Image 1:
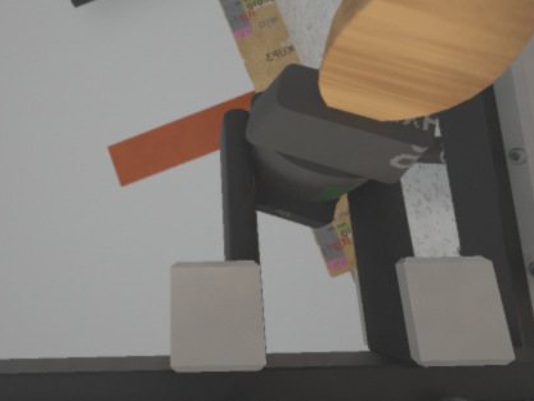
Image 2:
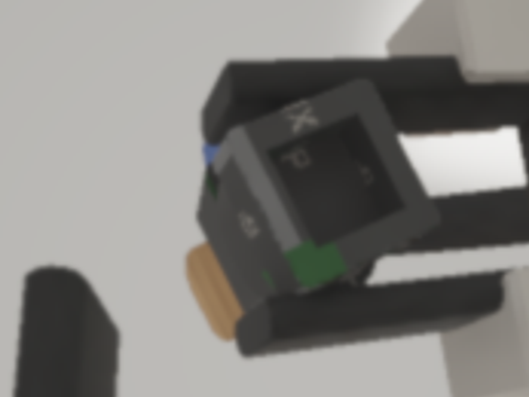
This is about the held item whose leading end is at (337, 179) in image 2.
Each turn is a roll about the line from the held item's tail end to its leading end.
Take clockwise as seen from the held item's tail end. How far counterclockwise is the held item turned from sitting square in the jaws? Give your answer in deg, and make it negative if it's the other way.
-18

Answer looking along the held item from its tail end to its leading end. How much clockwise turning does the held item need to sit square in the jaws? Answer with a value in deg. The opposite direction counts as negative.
-18

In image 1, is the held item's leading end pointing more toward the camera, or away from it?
away
